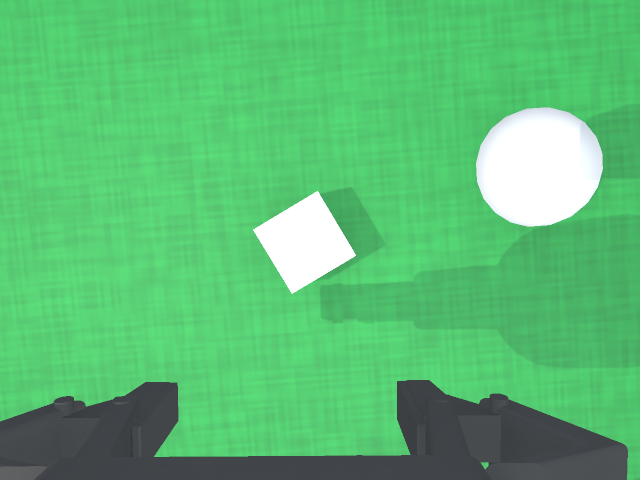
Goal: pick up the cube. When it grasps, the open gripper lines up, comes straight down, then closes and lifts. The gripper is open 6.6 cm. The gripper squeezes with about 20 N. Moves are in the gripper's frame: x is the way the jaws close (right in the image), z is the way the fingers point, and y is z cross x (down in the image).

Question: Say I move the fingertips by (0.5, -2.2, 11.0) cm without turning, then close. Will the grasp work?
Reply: No.
